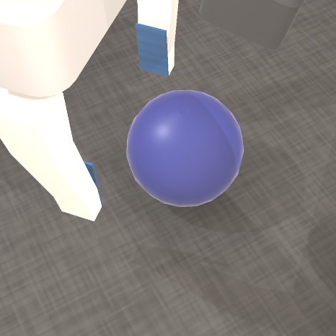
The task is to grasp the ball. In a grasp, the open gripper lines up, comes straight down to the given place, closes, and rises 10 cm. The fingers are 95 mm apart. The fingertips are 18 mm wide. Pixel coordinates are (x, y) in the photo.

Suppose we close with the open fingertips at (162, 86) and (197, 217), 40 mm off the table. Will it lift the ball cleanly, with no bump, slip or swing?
Yes
